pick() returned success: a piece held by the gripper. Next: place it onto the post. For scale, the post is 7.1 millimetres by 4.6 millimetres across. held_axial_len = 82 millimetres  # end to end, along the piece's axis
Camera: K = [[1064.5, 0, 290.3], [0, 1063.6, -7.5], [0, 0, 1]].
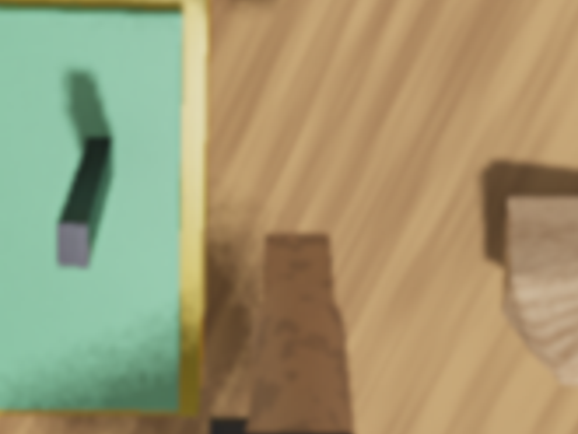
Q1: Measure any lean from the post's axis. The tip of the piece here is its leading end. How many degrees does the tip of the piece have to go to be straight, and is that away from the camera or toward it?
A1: 2.1°, toward the camera
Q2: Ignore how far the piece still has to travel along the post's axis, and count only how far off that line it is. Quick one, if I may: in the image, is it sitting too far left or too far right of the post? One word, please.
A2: right
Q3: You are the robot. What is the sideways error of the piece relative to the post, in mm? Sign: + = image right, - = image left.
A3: +32 mm
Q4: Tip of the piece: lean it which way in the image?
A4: Left
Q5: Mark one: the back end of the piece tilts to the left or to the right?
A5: left
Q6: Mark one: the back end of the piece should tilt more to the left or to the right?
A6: right
